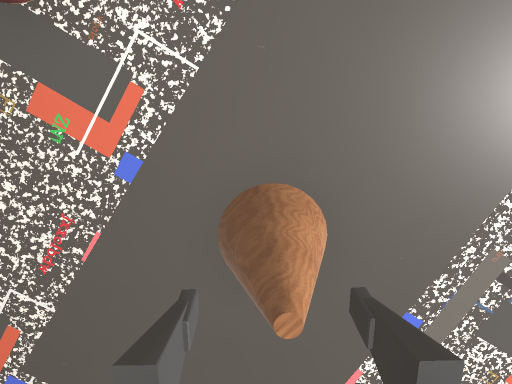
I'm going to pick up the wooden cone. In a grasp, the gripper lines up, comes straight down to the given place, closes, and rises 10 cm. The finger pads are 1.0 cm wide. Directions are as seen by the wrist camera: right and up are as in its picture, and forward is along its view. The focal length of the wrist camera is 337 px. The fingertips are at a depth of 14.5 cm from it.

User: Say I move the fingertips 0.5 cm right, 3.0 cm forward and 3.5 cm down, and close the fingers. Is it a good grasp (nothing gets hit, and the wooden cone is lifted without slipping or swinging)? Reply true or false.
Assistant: false
